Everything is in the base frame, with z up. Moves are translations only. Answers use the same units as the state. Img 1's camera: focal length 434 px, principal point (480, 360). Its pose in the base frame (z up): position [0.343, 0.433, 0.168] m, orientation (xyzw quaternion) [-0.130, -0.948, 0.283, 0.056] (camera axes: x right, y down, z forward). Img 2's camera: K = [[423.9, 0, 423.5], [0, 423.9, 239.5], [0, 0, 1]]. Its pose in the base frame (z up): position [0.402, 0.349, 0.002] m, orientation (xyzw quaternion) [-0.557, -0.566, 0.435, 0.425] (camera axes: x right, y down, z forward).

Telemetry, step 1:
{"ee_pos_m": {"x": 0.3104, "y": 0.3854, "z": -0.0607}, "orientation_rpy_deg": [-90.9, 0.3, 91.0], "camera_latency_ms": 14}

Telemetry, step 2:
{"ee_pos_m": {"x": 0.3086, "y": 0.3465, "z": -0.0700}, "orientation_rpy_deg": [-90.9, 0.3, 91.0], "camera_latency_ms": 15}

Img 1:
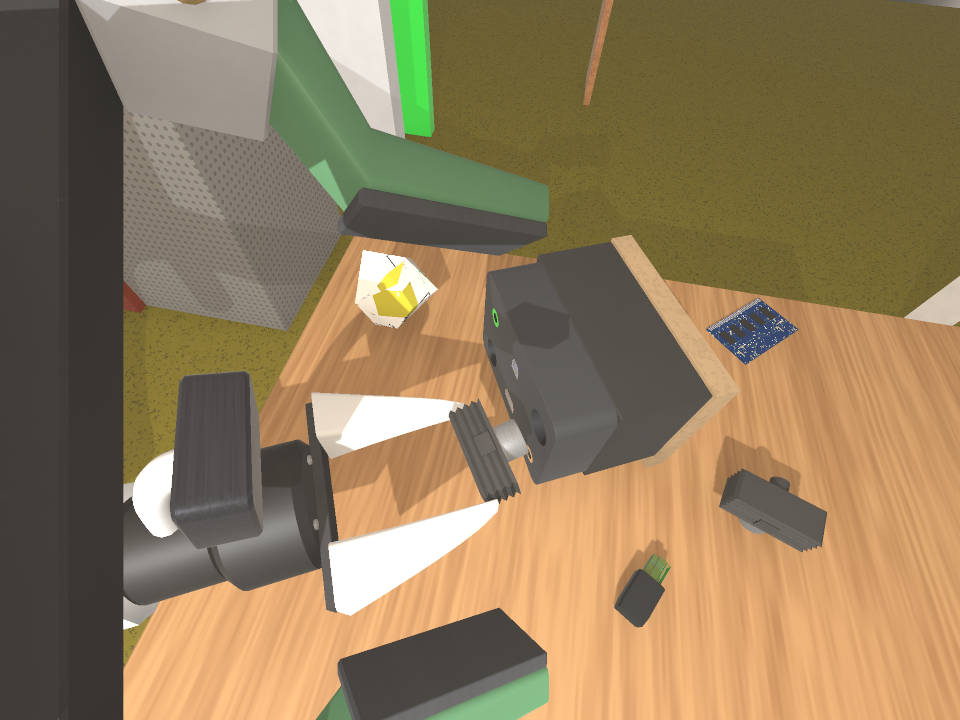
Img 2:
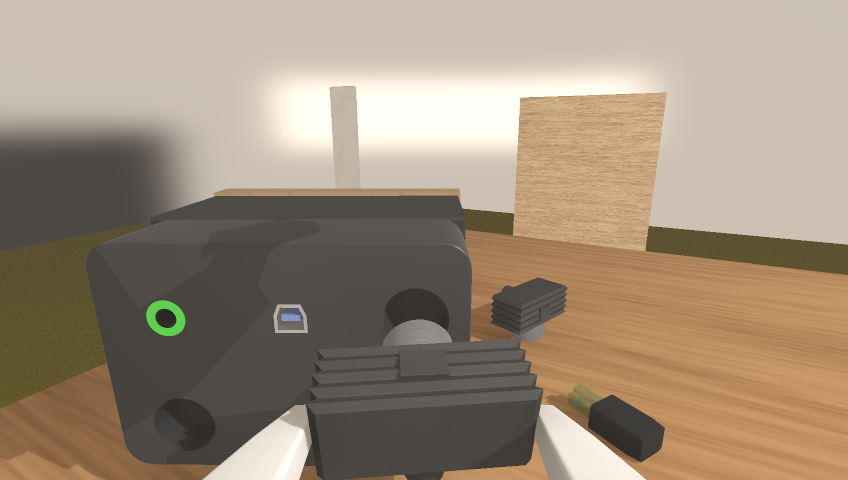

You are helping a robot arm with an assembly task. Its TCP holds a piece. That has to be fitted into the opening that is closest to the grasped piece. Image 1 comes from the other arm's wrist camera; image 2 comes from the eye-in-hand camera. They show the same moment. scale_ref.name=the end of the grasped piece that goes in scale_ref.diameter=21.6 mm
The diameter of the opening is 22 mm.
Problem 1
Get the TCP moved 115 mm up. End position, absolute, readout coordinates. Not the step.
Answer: {"x": 0.3086, "y": 0.3465, "z": 0.0450}
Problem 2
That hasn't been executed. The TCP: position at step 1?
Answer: {"x": 0.3104, "y": 0.3854, "z": -0.0607}
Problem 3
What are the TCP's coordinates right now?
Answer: {"x": 0.3086, "y": 0.3465, "z": -0.0700}
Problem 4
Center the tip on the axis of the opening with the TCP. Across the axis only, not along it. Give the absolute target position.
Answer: {"x": 0.3086, "y": 0.3458, "z": -0.0660}
